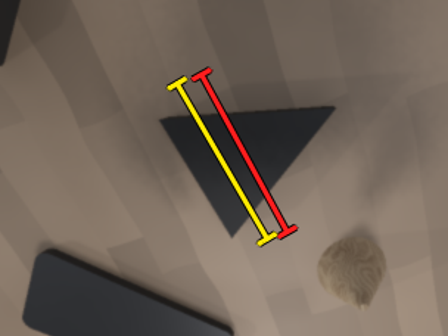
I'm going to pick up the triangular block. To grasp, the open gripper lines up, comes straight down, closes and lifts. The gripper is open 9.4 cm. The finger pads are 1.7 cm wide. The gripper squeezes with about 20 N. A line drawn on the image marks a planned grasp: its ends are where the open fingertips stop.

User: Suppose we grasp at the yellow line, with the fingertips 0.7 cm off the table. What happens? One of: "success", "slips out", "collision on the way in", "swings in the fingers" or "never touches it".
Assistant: success
